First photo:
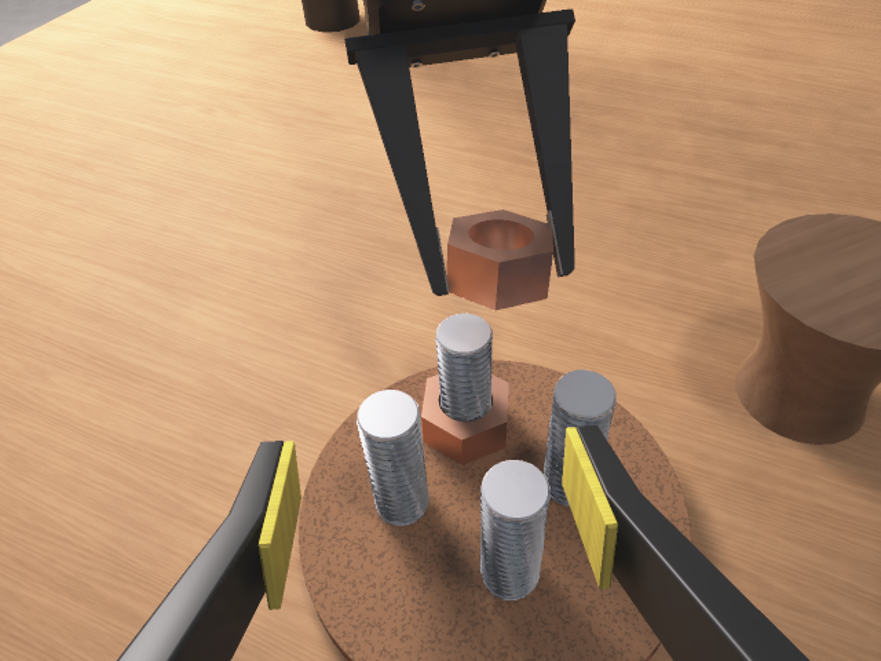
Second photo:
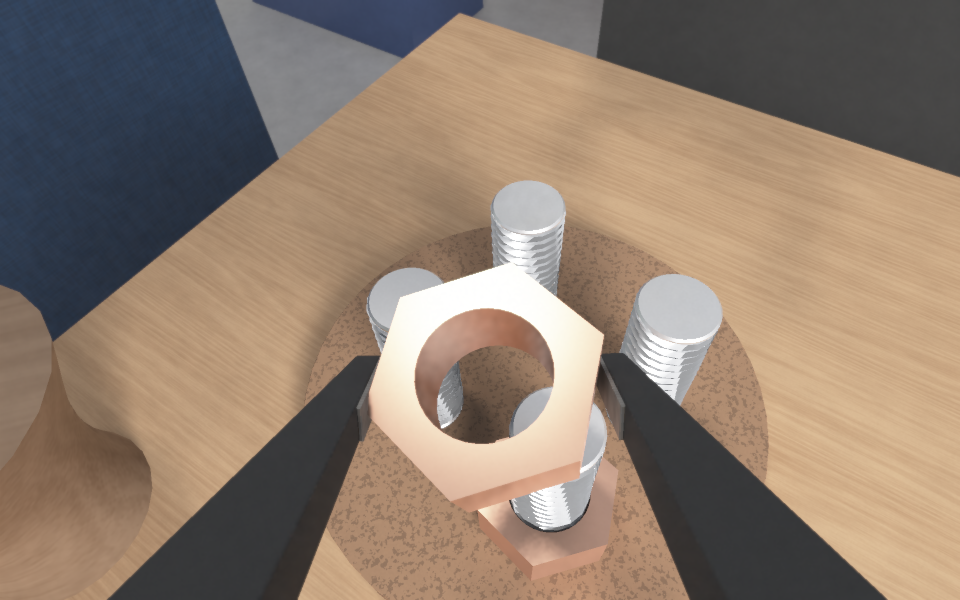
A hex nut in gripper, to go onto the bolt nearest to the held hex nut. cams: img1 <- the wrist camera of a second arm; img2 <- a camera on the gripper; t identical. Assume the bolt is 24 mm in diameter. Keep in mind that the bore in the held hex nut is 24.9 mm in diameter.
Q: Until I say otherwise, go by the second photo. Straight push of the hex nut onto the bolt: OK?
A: No. Tilt the hex nut's tail end 4° to the right and 12° further from the camera, pivoting on its bottom. Shift the hex nut 14.1 mm to the right and 5.3 mm further from the camera. Then guide it straight on.
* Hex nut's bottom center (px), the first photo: [497, 280]
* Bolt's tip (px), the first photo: [463, 332]
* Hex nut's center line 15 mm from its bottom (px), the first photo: [500, 246]
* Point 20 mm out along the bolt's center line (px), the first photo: [463, 297]
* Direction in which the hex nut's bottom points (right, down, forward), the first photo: [-0.03, 0.83, 0.56]
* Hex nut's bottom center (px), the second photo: [496, 402]
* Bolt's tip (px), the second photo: [558, 428]
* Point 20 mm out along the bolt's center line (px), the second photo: [564, 389]
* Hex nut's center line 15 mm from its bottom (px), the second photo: [487, 381]
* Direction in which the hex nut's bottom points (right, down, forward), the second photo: [0.14, 0.41, 0.90]
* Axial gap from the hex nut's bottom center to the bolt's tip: 22.4 mm
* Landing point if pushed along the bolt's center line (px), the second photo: [498, 444]
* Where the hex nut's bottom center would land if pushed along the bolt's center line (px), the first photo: [496, 320]
